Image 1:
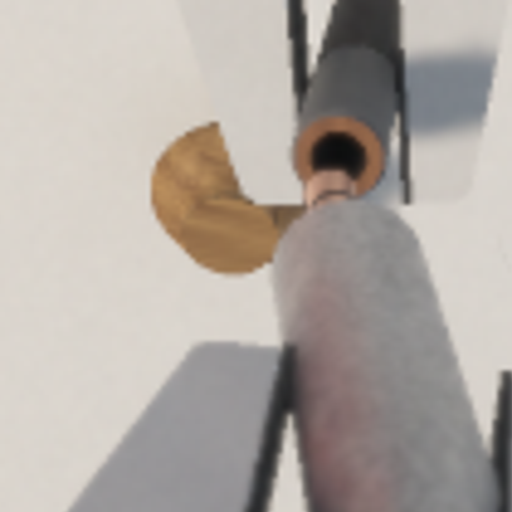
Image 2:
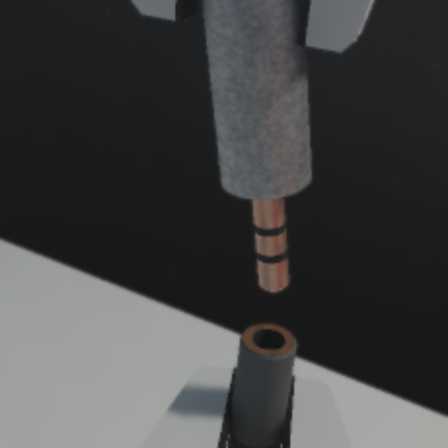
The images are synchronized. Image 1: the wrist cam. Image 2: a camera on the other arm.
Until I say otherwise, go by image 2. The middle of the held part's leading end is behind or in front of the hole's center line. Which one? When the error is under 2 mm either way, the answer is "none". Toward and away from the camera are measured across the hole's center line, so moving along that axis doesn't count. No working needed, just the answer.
none
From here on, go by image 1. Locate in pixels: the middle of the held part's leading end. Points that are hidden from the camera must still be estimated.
[329, 191]
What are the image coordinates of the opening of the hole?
[338, 158]
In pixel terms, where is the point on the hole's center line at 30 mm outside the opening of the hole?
[294, 342]
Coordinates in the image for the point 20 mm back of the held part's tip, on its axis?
[357, 311]
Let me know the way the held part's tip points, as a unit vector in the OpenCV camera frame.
[-0.13, -0.34, 0.93]
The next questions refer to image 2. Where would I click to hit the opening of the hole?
[268, 339]
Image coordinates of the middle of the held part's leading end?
[274, 286]
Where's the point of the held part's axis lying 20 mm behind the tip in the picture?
[262, 127]
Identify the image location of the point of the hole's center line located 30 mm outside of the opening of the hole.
[300, 112]
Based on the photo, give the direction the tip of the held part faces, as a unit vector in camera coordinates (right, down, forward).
[0.05, 0.83, 0.55]
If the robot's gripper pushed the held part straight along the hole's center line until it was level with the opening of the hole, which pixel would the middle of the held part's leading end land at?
[266, 344]
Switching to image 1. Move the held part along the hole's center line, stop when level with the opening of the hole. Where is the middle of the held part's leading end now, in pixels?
[340, 145]
